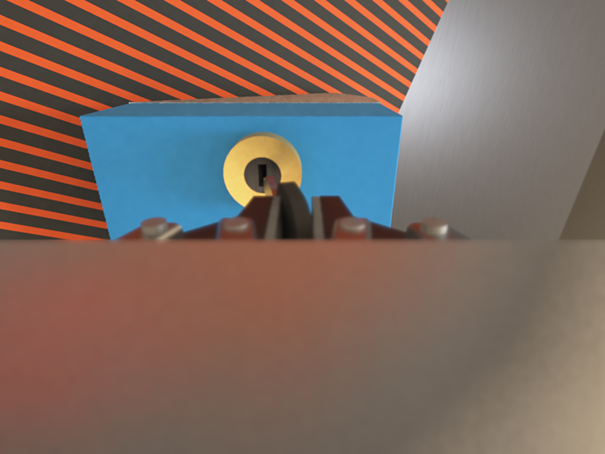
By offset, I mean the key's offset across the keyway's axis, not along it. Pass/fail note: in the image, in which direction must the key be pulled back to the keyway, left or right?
Left
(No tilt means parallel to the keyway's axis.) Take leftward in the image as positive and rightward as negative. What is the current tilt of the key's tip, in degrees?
14°
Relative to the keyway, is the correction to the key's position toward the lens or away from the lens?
Away from the lens
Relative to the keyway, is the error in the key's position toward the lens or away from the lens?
Toward the lens
